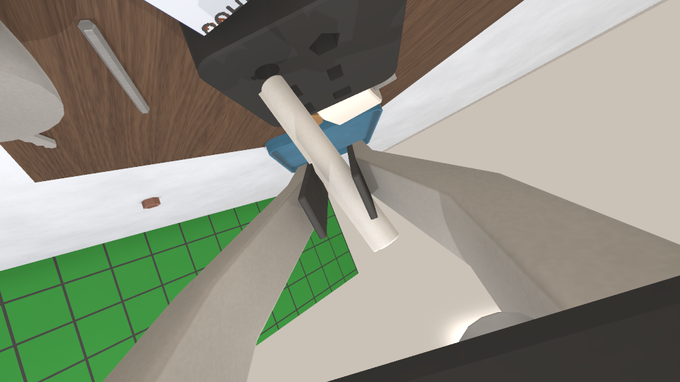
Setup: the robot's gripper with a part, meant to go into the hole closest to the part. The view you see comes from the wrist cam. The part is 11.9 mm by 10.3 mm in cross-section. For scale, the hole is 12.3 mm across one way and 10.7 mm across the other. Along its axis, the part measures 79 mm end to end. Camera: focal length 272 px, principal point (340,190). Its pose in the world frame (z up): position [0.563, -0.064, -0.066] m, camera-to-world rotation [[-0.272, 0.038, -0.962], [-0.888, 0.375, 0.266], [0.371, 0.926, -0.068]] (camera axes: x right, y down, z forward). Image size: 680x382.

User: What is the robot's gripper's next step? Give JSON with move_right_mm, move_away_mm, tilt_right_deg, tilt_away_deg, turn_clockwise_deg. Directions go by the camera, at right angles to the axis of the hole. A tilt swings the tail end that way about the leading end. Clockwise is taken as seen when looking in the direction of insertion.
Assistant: {"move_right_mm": 0.0, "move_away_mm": -0.1, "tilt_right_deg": -14, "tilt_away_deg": 2, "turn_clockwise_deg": 1}
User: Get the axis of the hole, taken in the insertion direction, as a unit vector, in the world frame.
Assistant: [0.00, 0.00, -1.00]
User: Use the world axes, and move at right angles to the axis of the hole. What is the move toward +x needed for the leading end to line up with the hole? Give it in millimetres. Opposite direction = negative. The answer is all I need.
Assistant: 0.0
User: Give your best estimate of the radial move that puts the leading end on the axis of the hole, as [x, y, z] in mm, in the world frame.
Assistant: [0.0, 0.0, 0.0]
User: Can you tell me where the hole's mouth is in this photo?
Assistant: (267,71)
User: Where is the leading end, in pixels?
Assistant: (271,83)
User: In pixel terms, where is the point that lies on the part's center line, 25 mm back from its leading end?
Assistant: (307,131)
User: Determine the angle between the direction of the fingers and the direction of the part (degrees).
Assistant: 65.3°
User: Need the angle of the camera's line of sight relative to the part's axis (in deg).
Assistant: 60.1°
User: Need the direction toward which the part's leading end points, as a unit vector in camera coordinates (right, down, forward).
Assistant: [-0.59, -0.80, 0.08]
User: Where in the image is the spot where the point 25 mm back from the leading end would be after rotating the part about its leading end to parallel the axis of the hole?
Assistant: (293,139)
